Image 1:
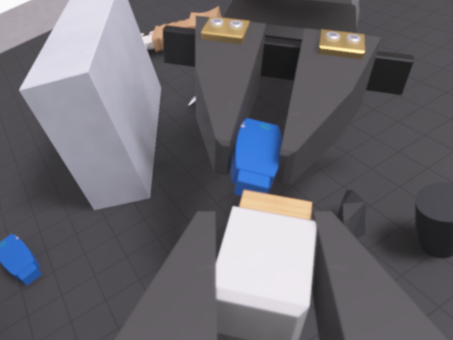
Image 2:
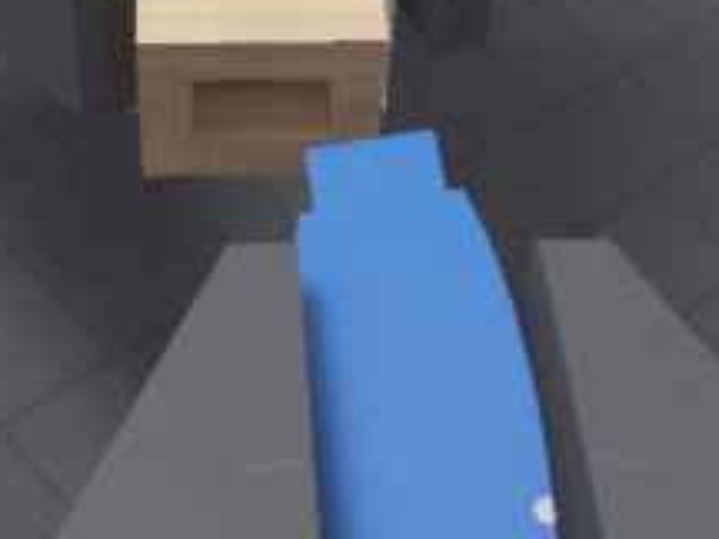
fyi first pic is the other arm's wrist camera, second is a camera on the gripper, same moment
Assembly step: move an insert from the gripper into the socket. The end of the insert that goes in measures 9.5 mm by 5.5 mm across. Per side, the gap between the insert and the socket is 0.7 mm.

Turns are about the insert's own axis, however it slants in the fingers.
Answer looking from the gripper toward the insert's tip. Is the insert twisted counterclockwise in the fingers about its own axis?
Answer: yes

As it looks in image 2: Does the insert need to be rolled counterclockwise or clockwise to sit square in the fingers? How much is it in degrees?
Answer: clockwise, 8.1°

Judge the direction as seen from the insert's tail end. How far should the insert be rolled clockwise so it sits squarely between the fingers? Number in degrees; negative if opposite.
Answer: 8.1

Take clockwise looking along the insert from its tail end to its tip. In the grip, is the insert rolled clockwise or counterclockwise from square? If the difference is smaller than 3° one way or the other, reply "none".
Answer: counterclockwise

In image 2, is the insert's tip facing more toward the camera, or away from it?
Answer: away
